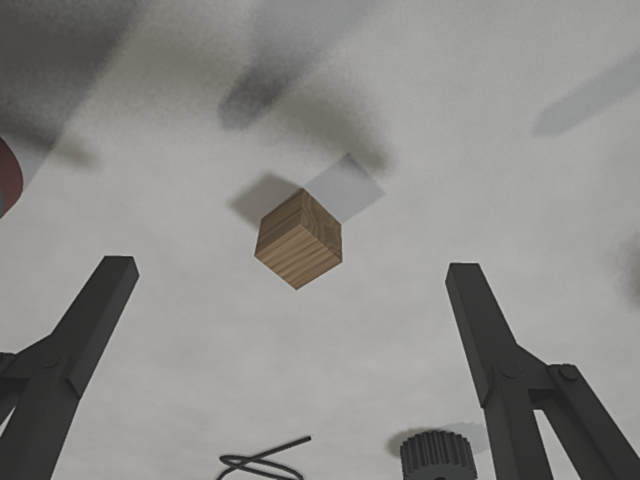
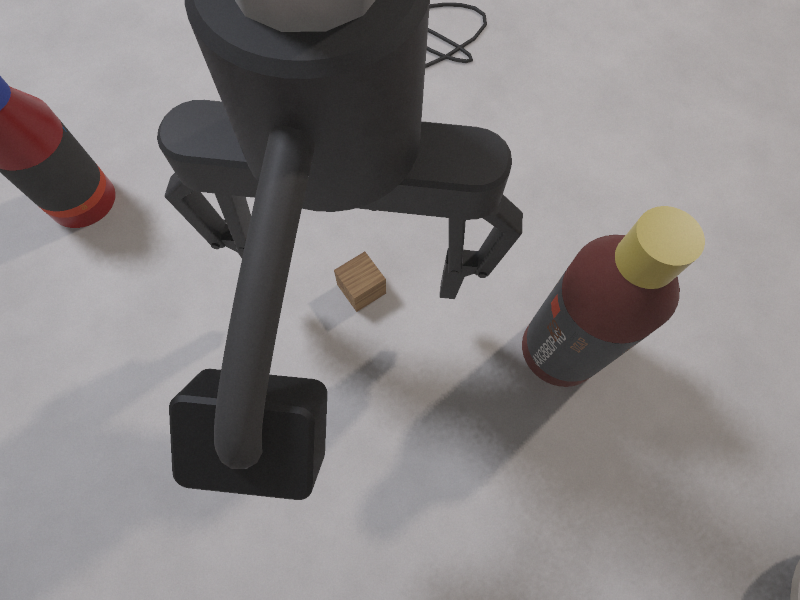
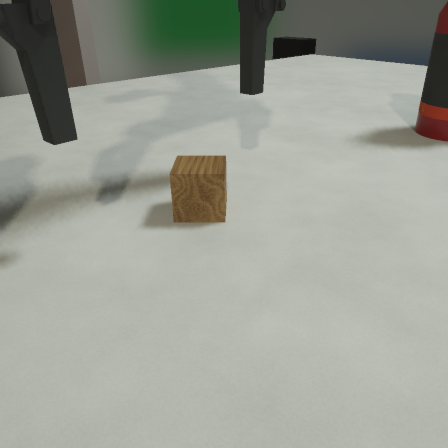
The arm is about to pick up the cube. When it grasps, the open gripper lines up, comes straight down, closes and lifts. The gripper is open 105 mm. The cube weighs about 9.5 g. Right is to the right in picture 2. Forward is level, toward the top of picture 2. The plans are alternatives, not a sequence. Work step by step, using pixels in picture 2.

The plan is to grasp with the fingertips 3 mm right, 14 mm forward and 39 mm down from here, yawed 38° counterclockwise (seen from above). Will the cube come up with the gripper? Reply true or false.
Open fingertips: (295, 323) and (427, 252)
Their height above the table: 9 mm
Way in: clear.
The fingers overlap it by 16 mm from their tips.
Width at the pads: 25 mm
Once gripped, the pads press on it head-on.
Weight: about 9.5 g
Center of mass: (360, 282), 2 mm horizontally from the middle of where it's gripped
The pads can hold that.
Answer: true

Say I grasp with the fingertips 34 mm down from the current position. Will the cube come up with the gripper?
Open fingertips: (282, 293) and (435, 310)
Their height above the table: 14 mm
Way in: clear.
The fingers overlap it by 11 mm from their tips.
They meet a corner or a slope.
That's too steep for friction to hold.
Answer: No
